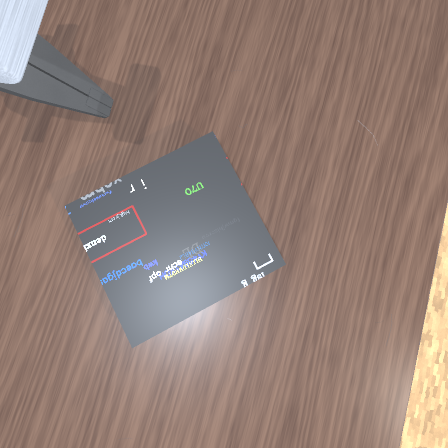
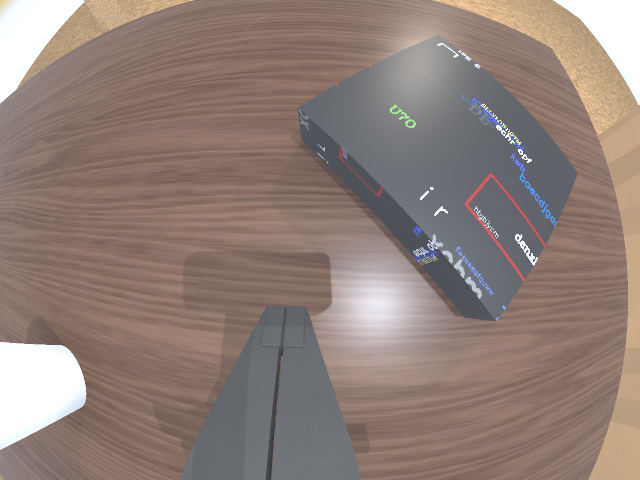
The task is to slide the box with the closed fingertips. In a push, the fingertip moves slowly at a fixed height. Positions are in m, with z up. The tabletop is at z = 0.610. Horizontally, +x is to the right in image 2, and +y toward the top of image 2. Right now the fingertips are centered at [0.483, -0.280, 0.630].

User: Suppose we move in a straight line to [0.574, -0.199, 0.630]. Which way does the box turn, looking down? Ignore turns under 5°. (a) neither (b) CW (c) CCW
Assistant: a

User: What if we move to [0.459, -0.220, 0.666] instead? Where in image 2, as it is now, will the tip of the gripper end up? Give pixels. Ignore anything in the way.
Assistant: [210, 132]

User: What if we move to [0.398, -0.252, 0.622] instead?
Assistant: [135, 245]

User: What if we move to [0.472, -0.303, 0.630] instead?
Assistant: [262, 365]
